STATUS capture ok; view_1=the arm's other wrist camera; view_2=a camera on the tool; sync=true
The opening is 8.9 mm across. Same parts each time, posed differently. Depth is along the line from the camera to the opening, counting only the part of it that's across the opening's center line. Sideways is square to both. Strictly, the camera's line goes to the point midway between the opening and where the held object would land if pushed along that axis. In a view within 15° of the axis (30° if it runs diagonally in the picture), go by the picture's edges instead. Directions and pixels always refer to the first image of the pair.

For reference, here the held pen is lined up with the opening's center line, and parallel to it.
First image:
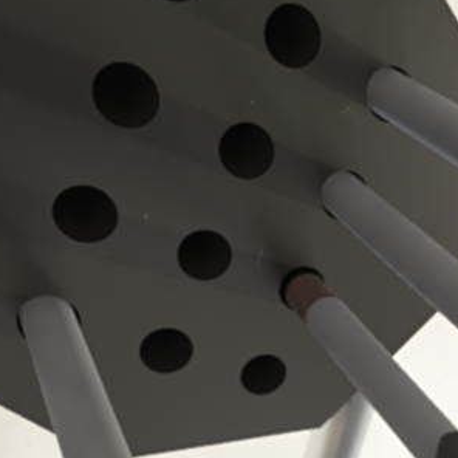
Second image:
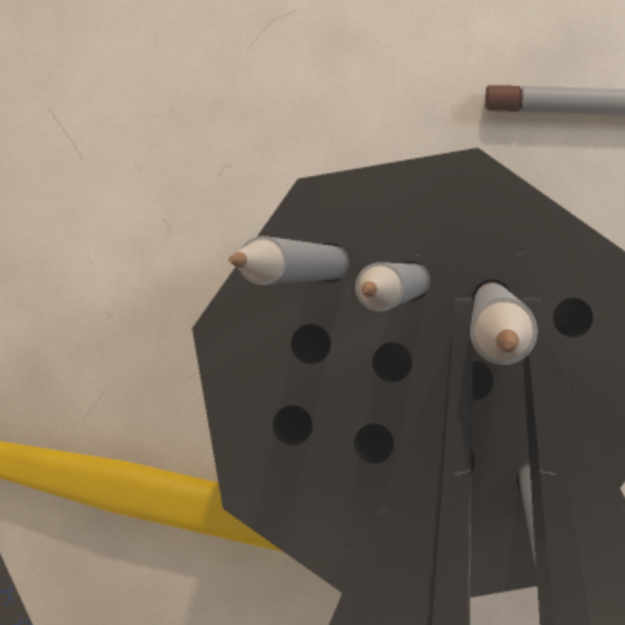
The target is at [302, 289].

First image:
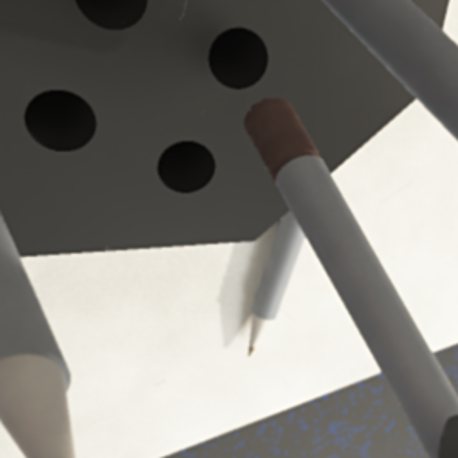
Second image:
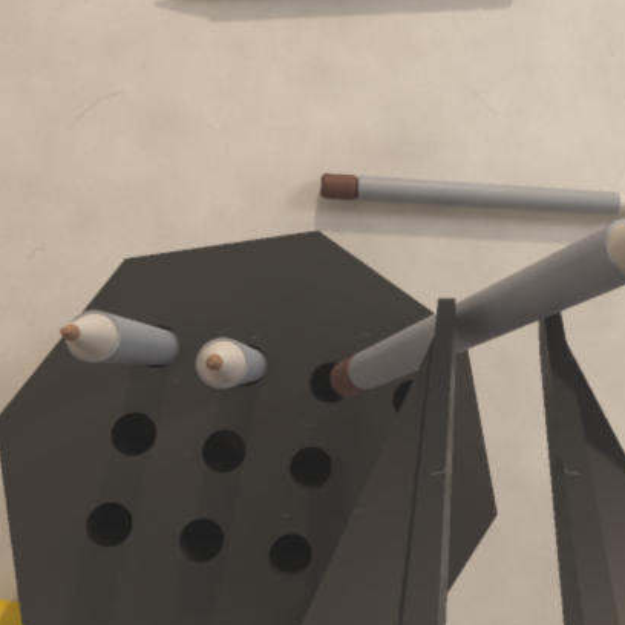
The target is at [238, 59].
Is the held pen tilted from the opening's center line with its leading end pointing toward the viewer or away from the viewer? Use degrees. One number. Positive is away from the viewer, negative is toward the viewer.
-19
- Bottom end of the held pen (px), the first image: [265, 112]

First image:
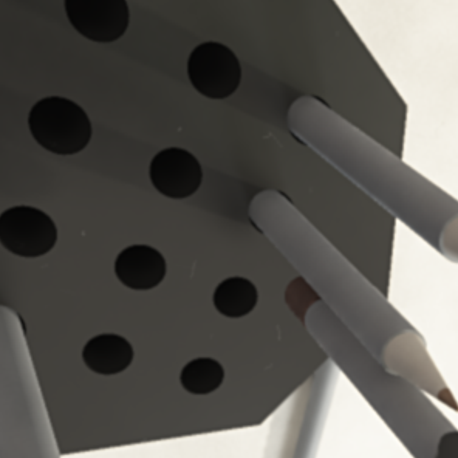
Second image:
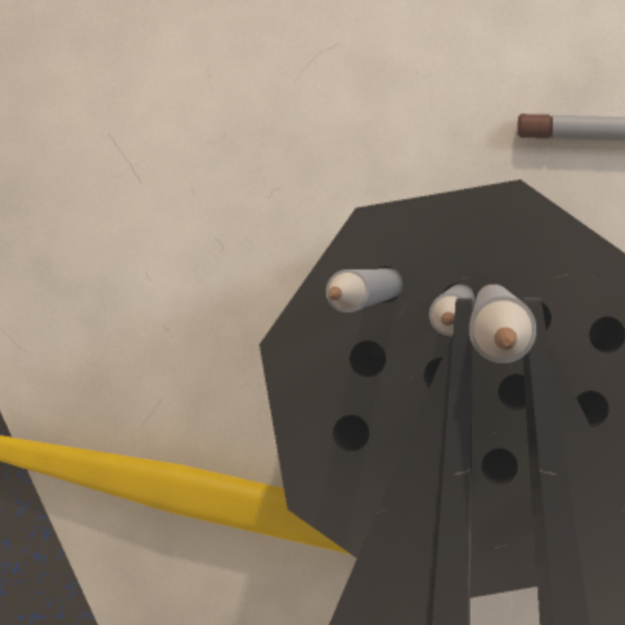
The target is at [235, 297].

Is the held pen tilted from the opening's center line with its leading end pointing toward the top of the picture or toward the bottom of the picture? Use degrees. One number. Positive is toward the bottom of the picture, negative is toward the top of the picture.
0
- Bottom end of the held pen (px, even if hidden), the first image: [302, 292]

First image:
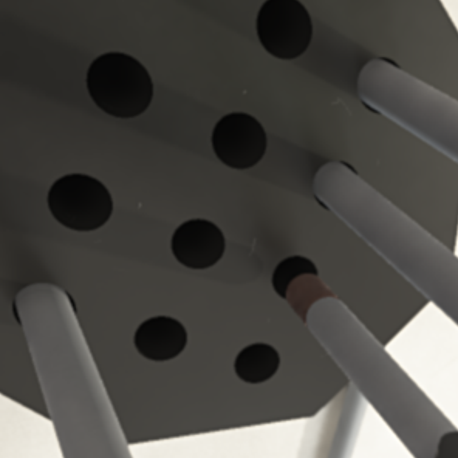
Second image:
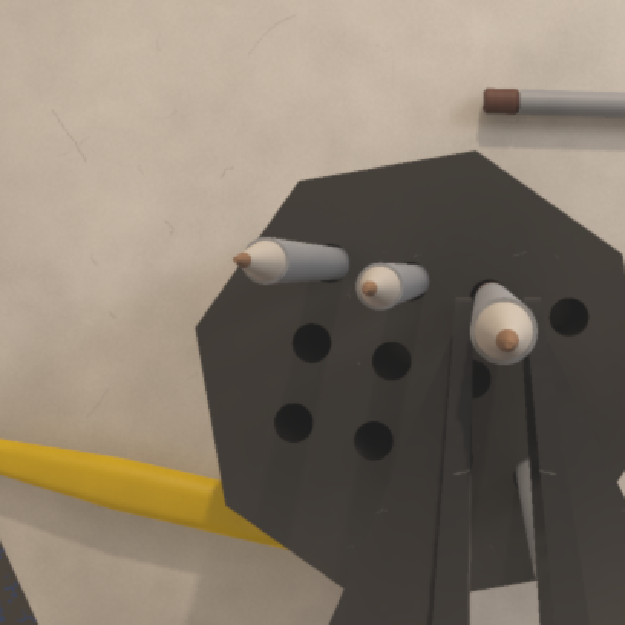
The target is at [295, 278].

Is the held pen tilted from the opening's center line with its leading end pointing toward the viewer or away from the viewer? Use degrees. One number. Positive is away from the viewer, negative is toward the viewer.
0
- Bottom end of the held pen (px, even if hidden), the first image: [304, 291]

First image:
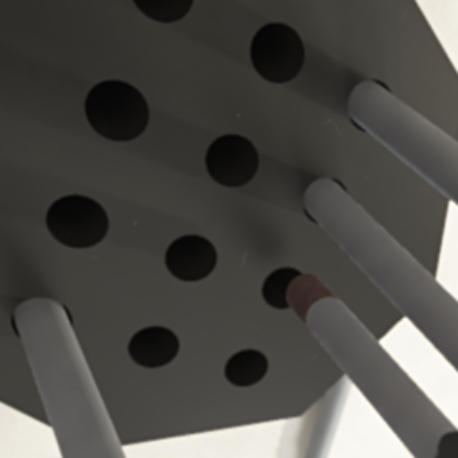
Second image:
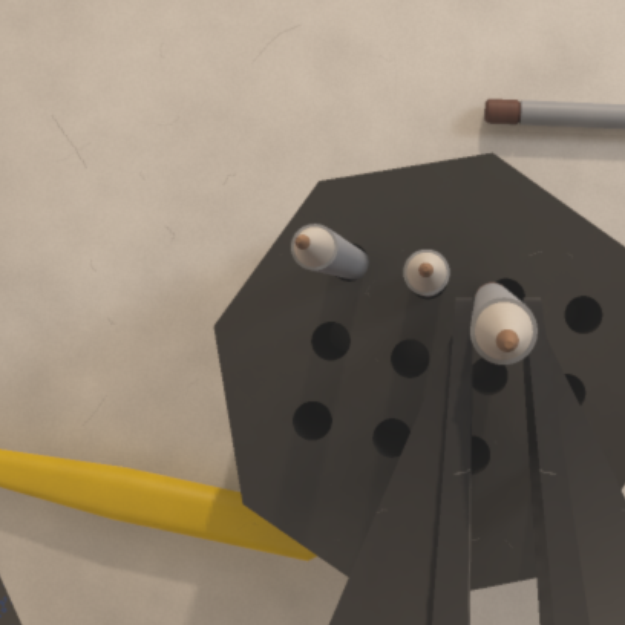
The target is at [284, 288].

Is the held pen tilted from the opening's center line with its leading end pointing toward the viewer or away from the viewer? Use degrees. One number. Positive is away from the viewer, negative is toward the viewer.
4
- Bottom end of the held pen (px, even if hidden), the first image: [304, 291]

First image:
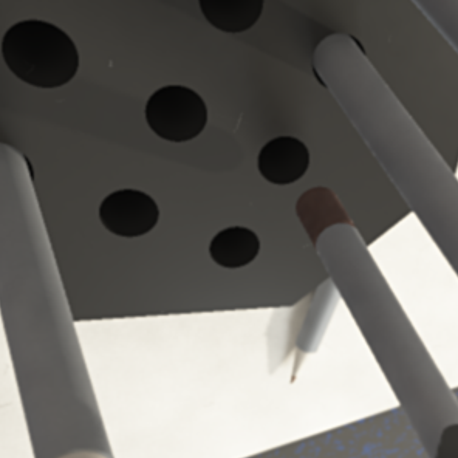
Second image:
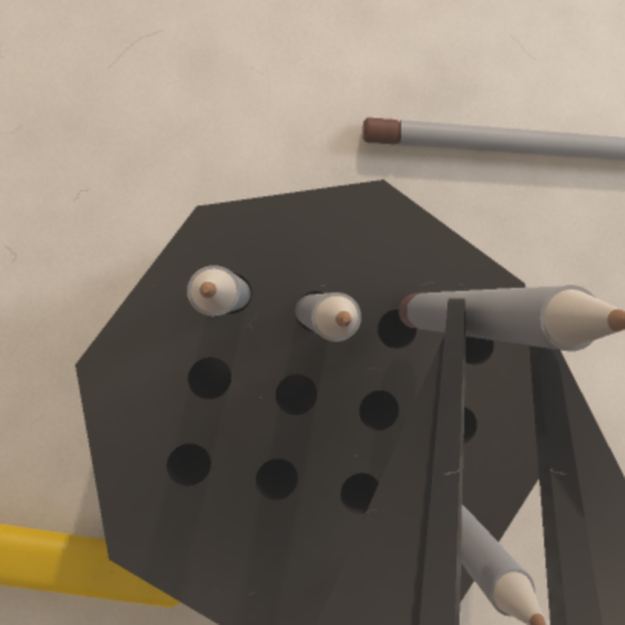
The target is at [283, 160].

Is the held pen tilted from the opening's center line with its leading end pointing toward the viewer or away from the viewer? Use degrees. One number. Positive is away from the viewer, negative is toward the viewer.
-1
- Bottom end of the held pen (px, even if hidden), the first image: [315, 202]
